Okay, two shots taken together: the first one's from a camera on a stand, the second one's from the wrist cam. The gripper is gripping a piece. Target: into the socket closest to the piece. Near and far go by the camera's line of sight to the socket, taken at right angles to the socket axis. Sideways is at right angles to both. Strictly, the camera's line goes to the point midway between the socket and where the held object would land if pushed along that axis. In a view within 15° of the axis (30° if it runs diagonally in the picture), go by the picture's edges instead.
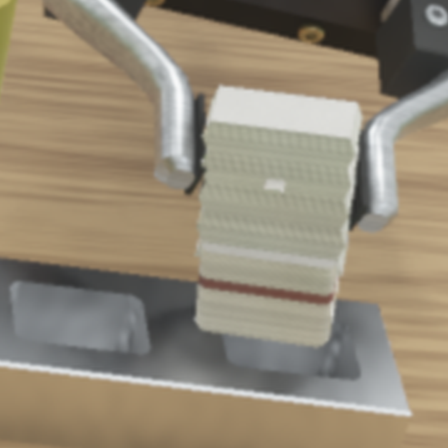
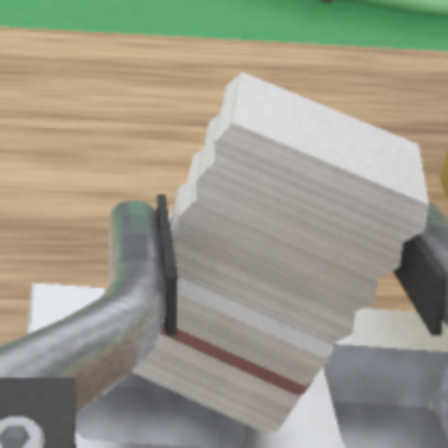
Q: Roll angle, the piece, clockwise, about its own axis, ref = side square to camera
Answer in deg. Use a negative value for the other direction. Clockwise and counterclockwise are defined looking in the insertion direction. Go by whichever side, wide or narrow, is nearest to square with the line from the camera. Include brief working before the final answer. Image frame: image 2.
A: Across its bottom, its midline runs from (133, 322) to (276, 386)
Square to the camera, that would run from (141, 306) to (272, 405)
So it's rolled about 17° counterclockwise
Final answer: -17
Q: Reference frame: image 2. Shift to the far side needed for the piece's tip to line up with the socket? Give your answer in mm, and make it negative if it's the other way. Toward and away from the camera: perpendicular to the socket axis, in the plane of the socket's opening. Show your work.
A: Image 2: bottom at (204, 354), socket at (156, 383)
Image 1: bottom at (265, 312), socket at (288, 343)
Let g be the gap along the axis, d the offset away from image 2's camera, and s the offset to the right in image 2
s ≈ 5.9 mm
In image 2 it looks 5.9 mm out along the axis: 0.55 g + 0.84 d - 0.03 s = 5.9
In image 1 it looks 4.1 mm out along the axis: 0.81 g - 0.58 d - 0.01 s = 4.1
Solving: g = 7.0 mm, d = 2.6 mm
Final answer: -2.6
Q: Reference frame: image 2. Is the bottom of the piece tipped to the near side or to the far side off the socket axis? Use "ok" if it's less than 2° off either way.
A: Near side
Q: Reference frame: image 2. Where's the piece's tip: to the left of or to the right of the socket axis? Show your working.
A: Bottom at (204, 354), socket at (156, 383)
Gap along the axis ≈ 7.1 mm
Pushed straight in, it lands at (196, 382)
Its miss has a component of 38.5 px right
Scale that way ≈ 6.56 px/mm
Offset = 38.5 / 6.56 = 5.9 mm
Final answer: Right
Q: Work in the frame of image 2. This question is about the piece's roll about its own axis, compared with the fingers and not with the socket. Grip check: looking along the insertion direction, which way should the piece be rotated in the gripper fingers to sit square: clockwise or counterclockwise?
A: Counterclockwise
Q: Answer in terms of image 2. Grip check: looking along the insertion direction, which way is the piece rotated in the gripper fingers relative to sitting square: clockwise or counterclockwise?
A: Clockwise
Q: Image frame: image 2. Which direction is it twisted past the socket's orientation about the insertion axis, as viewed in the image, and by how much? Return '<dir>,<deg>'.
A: clockwise,15
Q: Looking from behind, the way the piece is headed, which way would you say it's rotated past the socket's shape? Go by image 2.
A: Clockwise.
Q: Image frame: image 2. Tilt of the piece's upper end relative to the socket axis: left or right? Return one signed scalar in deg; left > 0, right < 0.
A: -10
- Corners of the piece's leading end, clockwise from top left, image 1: (209, 279), (333, 296), (324, 348), (197, 329)
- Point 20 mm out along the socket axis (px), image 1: (316, 260)
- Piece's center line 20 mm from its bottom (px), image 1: (273, 228)
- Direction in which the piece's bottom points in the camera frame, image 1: [0.05, 0.82, 0.56]
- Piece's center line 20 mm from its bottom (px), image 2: (252, 268)
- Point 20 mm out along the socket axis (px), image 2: (176, 299)
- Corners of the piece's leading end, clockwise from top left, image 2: (144, 281), (279, 342), (273, 437), (121, 367)
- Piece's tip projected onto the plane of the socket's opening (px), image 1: (256, 341)
